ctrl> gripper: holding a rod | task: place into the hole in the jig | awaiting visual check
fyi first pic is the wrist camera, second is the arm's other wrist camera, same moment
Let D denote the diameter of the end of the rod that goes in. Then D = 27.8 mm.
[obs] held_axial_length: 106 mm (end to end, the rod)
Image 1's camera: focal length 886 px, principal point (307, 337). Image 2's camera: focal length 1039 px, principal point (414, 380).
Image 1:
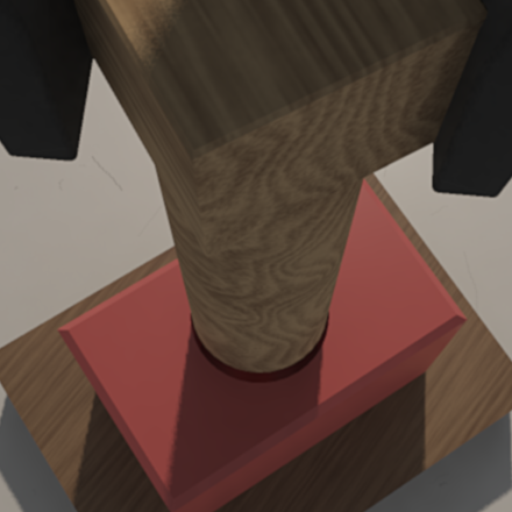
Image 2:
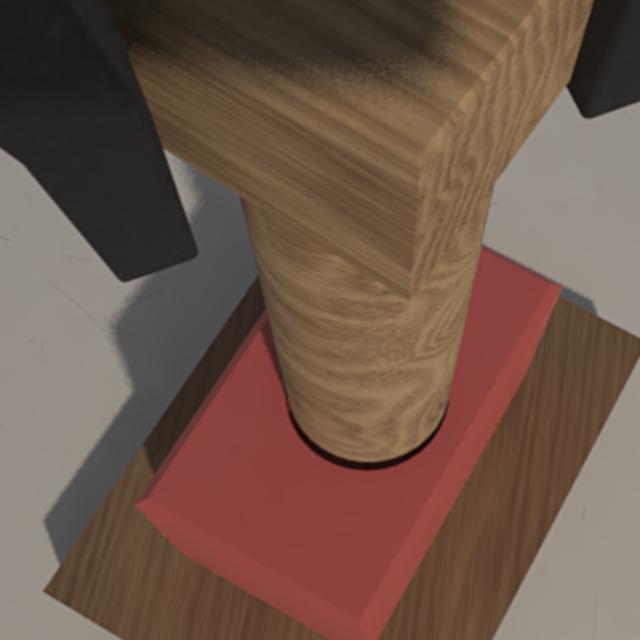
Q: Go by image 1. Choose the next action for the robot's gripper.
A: It's lined up and straight, so push it straight in.
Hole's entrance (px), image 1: (260, 315)
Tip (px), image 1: (259, 305)
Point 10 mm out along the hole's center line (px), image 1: (260, 300)
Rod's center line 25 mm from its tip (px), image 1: (260, 263)
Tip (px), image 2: (368, 383)
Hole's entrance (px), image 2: (367, 391)
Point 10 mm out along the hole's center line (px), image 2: (367, 372)
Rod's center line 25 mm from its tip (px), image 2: (368, 328)
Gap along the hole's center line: 5 mm
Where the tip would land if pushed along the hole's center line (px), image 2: (368, 393)
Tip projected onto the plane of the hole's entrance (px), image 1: (259, 313)
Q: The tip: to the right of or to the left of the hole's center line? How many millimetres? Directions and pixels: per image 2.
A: 0 mm
